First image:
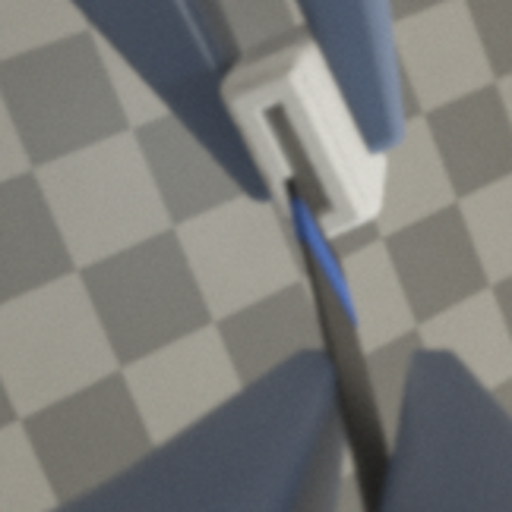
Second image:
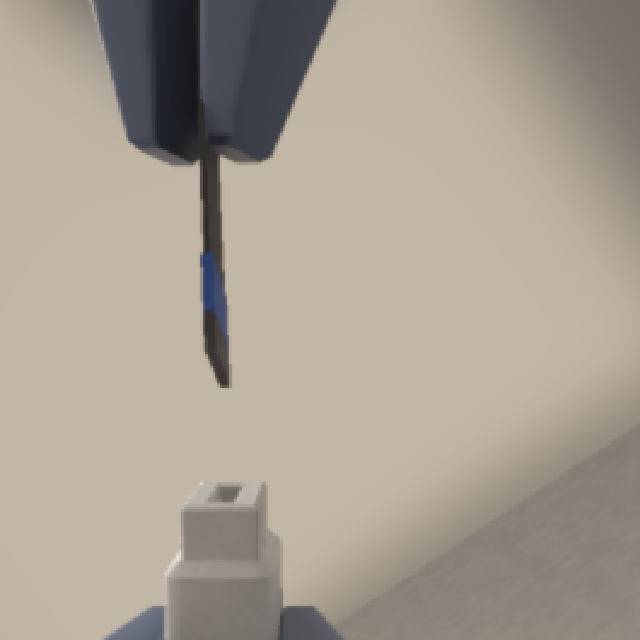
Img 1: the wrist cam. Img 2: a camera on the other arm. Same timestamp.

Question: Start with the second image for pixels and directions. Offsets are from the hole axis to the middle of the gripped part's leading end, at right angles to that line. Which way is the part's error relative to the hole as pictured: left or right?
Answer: Left
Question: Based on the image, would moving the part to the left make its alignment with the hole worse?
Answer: Yes
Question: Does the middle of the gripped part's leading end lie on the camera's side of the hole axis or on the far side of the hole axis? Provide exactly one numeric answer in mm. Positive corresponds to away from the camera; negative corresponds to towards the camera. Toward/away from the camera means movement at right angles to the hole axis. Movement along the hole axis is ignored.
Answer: +3.8
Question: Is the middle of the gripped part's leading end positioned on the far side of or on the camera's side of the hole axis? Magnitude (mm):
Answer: 3.8 mm to the far side
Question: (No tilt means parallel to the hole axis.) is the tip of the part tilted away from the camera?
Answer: no
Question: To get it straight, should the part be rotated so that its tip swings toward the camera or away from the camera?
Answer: Away from the camera
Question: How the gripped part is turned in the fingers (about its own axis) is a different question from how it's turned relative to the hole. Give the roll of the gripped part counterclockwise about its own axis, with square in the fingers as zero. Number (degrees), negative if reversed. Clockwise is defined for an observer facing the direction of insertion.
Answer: +19
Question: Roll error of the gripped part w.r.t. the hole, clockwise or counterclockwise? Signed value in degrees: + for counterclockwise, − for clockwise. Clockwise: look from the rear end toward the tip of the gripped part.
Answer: -2
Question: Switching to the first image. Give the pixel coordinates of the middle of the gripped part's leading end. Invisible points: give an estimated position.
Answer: [312, 221]
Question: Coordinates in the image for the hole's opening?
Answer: [296, 161]
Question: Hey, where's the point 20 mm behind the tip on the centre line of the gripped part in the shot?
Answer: [346, 354]
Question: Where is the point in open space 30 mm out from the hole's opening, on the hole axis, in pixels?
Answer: [264, 246]
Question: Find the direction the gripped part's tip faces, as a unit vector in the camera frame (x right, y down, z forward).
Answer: [-0.23, -0.53, 0.81]
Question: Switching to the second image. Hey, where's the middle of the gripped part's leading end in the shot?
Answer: [218, 369]
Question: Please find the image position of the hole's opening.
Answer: [226, 492]
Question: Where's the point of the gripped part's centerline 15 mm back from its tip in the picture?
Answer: [212, 232]
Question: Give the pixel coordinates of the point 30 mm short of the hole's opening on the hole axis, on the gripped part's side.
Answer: [221, 178]
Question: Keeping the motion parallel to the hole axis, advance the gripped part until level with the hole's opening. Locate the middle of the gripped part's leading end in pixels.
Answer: [220, 487]
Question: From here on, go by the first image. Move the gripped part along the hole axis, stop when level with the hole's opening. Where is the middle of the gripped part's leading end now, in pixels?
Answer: [321, 190]
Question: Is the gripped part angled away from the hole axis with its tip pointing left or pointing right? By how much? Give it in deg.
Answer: 12° left
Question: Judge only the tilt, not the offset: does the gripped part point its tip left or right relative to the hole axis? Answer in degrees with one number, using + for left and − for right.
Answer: +12
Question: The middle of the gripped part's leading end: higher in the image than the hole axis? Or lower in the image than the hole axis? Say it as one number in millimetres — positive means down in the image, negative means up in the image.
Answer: +3.1
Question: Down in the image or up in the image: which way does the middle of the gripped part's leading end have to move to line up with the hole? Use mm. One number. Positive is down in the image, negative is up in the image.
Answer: -3.1
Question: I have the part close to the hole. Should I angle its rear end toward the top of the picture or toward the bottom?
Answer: Top
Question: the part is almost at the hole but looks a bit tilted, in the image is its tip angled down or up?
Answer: its tip is angled up.
